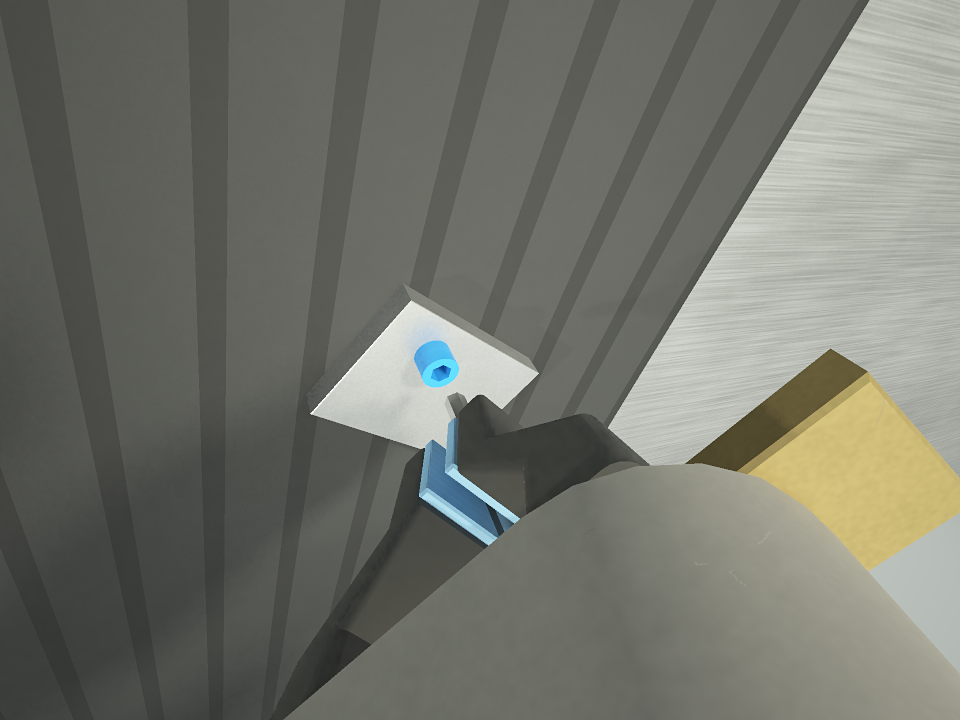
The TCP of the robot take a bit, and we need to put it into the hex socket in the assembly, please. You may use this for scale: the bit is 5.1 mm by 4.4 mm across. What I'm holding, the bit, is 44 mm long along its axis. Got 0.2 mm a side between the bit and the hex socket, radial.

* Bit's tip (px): [454, 399]
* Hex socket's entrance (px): [440, 373]
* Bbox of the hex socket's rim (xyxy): [430, 365, 450, 381]
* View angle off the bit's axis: 49°
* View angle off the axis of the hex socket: 47°
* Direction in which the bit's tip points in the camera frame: [-0.33, -0.64, 0.69]
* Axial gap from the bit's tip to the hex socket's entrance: 8.6 mm
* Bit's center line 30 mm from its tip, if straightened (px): [504, 503]
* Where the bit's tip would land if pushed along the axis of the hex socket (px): [442, 374]
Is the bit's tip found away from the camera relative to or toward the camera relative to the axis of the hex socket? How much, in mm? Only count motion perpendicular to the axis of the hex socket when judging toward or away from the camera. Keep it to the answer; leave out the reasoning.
Away, 0.7 mm
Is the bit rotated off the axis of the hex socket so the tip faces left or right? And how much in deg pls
Right, 2°
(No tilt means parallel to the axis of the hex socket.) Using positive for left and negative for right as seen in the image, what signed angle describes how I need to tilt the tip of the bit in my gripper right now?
2°
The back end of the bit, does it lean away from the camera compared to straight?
No
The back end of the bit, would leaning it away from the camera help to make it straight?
Yes
